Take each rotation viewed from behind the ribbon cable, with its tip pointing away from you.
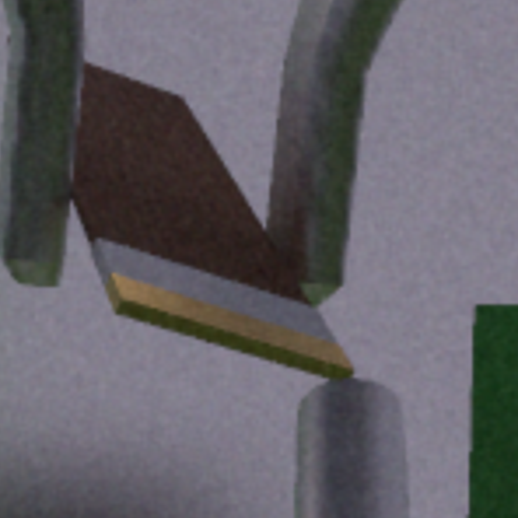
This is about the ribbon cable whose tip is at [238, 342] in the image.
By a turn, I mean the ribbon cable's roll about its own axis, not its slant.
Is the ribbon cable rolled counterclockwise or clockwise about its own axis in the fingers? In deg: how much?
15° counterclockwise
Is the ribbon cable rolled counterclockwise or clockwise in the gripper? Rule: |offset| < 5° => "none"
counterclockwise
